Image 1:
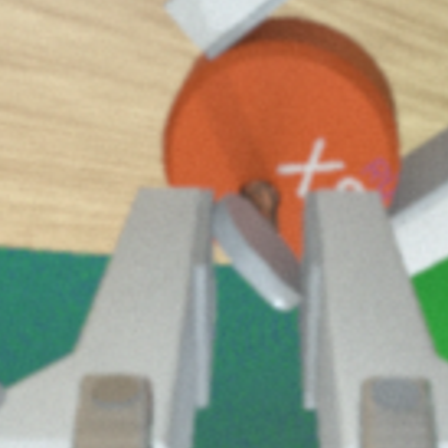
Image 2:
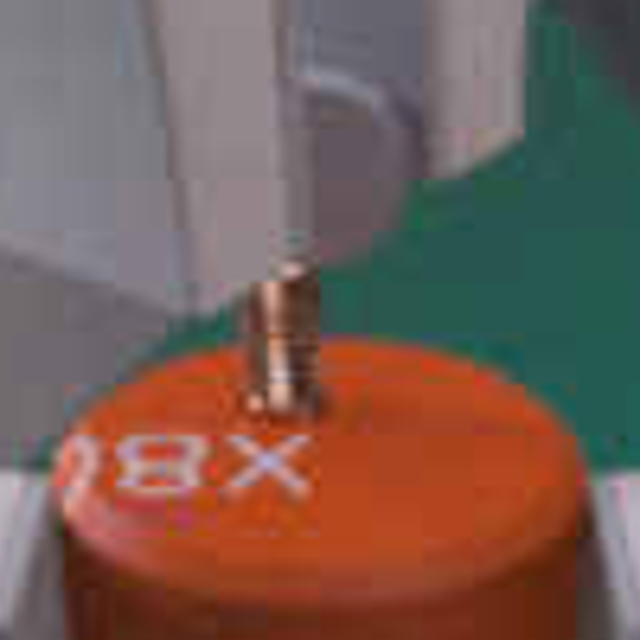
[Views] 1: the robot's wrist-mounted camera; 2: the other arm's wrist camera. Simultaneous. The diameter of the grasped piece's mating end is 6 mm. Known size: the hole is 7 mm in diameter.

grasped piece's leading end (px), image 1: (259, 196)
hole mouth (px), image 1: (258, 198)
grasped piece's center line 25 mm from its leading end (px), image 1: (259, 275)
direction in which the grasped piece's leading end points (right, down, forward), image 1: [-0.02, -0.46, 0.89]
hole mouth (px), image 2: (285, 399)
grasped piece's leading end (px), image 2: (287, 397)
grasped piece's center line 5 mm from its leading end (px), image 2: (283, 339)
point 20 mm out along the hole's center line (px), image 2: (282, 144)
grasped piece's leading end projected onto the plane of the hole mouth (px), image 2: (287, 401)
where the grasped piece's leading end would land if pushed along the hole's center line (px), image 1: (259, 195)

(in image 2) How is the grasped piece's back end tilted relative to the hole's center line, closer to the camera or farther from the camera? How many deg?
closer, 4°

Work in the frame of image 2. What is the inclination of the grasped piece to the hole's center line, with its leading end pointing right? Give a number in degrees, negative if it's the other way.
+4
